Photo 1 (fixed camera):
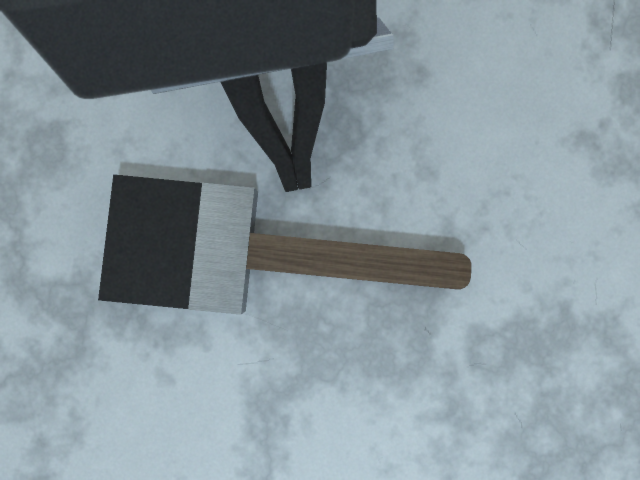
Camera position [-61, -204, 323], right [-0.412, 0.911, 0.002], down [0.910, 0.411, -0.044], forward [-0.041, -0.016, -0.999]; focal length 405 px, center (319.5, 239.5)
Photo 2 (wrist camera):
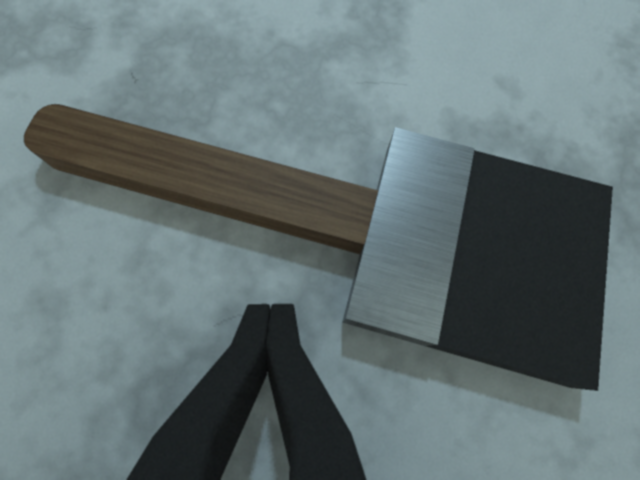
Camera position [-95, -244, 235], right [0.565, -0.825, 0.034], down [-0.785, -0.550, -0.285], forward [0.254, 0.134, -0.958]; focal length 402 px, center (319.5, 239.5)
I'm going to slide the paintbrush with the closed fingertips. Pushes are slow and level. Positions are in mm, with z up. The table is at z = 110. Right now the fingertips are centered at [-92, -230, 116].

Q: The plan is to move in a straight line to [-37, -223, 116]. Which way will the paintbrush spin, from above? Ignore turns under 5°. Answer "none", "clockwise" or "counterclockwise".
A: clockwise
